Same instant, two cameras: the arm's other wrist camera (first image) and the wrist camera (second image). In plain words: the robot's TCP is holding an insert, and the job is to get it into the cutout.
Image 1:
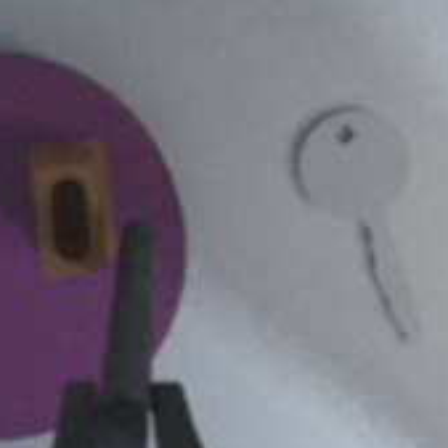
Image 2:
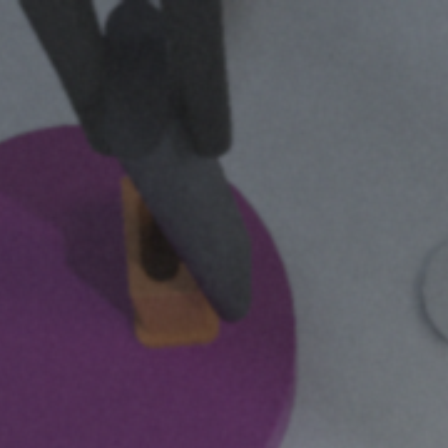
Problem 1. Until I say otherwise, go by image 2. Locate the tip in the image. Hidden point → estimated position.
(232, 274)
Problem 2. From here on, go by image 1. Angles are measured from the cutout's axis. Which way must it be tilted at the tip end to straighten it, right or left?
left
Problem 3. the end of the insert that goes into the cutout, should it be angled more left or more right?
left
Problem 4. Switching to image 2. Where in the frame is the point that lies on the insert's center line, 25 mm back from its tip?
(211, 233)
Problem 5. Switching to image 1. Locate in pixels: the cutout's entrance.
(70, 220)
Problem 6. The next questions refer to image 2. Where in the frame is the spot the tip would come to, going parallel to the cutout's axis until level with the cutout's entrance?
(232, 277)
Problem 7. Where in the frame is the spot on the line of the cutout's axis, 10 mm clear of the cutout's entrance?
(151, 209)
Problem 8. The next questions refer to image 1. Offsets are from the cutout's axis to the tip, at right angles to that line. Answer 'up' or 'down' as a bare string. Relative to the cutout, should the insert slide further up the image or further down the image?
up
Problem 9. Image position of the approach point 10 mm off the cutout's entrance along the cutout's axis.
(69, 229)
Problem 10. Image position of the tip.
(138, 259)
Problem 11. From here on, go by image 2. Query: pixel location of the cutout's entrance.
(159, 233)
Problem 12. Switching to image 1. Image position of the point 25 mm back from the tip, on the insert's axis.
(134, 304)
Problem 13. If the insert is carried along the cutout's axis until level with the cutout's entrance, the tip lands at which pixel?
(138, 258)
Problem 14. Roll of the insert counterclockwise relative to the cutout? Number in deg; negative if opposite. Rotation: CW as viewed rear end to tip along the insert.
-6
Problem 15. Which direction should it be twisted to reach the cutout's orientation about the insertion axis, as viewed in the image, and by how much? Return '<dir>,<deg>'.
counterclockwise,6
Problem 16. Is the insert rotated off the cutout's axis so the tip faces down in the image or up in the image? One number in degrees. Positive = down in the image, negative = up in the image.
-6
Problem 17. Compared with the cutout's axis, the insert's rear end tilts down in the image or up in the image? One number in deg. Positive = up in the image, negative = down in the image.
-6
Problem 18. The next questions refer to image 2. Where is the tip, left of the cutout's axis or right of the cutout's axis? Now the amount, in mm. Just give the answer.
10.2 mm right
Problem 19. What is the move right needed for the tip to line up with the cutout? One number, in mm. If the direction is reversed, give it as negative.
-10.2
